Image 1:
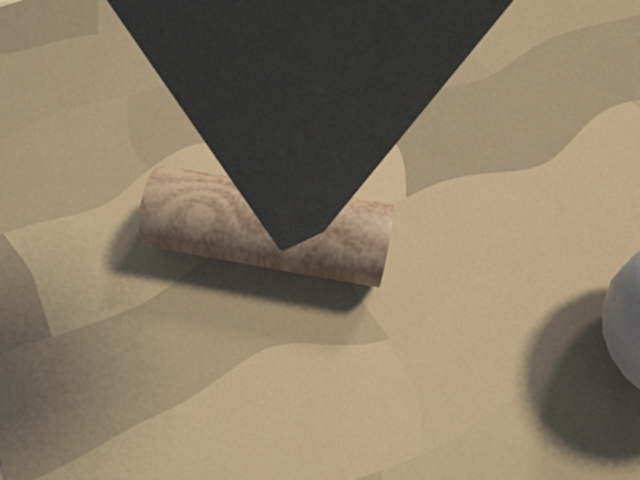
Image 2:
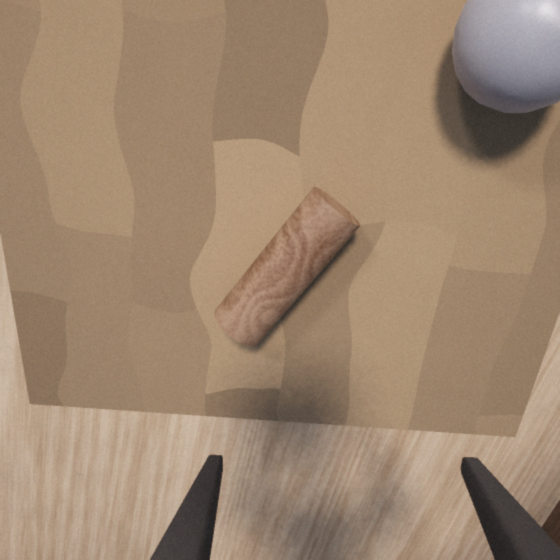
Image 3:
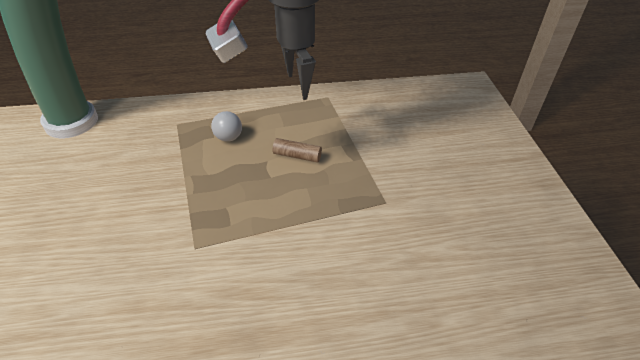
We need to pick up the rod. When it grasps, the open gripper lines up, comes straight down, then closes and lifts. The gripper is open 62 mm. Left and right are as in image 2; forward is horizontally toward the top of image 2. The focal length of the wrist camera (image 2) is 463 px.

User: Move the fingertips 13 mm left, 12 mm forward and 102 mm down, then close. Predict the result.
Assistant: It slips out of the fingers as they lift.
